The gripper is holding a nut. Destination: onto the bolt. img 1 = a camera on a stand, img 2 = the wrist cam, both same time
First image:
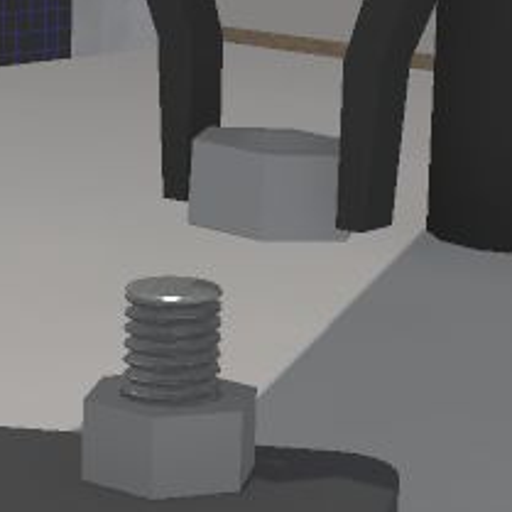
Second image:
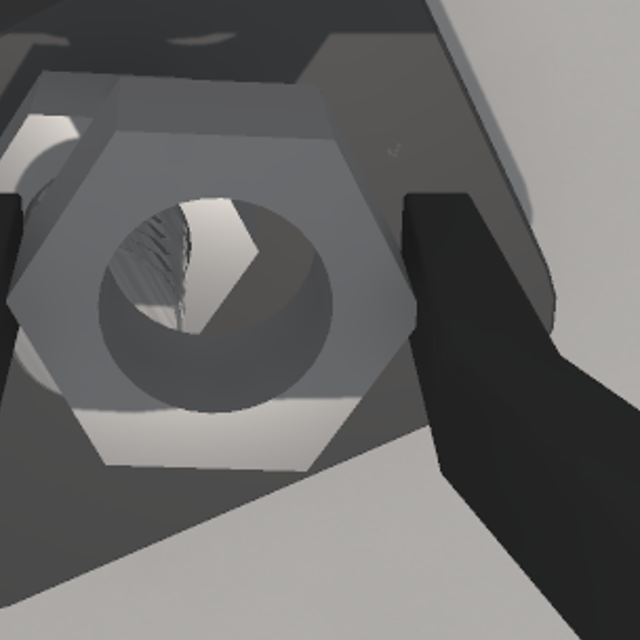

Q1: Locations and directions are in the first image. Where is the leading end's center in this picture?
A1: (273, 224)
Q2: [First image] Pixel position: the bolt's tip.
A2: (174, 286)
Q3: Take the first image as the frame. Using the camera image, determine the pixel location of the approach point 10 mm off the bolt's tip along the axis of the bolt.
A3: (175, 224)
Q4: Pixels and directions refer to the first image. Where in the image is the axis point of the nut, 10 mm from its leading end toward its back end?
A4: (278, 163)
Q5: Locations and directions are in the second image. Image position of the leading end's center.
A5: (210, 238)
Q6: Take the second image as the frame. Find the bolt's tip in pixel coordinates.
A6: (93, 326)
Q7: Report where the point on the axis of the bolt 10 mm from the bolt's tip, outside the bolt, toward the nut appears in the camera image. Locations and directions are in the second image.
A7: (85, 382)
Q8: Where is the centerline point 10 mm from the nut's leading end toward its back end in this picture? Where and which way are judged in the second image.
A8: (214, 288)
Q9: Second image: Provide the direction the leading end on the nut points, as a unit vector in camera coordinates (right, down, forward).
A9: [-0.03, -0.38, 0.92]
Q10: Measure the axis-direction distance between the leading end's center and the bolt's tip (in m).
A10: 0.010
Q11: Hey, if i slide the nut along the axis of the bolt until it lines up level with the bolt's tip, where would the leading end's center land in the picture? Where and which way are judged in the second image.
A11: (210, 191)
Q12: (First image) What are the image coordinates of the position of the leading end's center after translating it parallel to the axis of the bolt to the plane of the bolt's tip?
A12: (271, 283)
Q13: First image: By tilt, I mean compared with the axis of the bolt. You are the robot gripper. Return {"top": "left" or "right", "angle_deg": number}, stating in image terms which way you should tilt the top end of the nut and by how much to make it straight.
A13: {"top": "left", "angle_deg": 3}
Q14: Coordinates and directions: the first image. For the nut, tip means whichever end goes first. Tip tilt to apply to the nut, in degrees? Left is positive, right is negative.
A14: -3°
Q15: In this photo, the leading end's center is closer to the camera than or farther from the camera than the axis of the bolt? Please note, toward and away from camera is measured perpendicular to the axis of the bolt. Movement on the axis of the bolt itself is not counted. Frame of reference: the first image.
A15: farther
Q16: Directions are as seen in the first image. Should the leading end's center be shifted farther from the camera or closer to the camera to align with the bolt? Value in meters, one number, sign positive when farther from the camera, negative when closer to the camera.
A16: -0.004
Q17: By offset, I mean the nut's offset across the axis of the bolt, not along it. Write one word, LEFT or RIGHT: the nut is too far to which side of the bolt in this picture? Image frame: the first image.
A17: RIGHT
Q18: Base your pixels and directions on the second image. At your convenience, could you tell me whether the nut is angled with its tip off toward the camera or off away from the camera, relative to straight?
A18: Away
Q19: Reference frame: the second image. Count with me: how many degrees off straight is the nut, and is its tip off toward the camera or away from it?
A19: 2 degrees, away from the camera.
